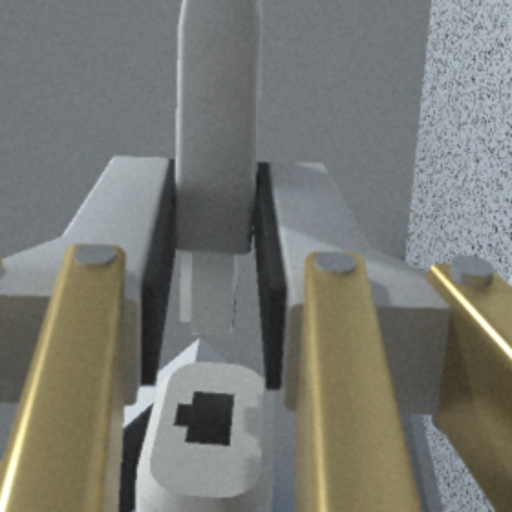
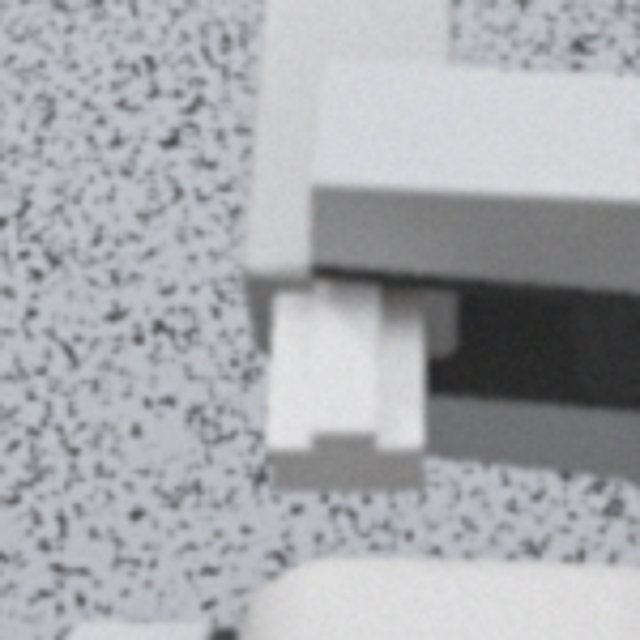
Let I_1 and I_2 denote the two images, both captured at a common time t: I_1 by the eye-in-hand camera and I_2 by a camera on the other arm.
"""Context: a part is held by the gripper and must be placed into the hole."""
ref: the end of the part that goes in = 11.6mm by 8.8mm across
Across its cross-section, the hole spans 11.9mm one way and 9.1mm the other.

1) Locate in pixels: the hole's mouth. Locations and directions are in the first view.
[210, 417]

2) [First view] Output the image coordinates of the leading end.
[214, 316]

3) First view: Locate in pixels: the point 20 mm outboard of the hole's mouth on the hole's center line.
[214, 303]

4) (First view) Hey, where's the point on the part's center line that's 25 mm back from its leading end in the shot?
[218, 174]

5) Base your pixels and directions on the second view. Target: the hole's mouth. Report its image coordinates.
[468, 615]

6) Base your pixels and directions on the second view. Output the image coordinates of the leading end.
[346, 471]

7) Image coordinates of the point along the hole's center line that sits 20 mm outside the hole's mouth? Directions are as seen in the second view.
[476, 393]

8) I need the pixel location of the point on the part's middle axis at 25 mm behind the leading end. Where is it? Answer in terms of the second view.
[355, 223]

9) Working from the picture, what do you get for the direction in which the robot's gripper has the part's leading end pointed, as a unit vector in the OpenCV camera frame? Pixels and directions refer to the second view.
[0.05, 0.83, -0.56]

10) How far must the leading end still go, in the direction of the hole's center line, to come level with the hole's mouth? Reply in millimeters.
12 mm

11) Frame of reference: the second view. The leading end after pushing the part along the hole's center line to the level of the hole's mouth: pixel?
[334, 607]

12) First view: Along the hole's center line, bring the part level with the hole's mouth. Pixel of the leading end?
[212, 377]

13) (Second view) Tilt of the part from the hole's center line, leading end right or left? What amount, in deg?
3 deg right

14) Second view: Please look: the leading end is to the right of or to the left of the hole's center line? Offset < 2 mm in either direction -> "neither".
left

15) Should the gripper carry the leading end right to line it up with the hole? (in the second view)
yes

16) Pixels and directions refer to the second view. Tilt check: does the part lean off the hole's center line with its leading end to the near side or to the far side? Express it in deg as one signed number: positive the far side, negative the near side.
0

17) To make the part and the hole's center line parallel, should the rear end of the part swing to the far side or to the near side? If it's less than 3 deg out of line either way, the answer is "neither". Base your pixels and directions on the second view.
neither
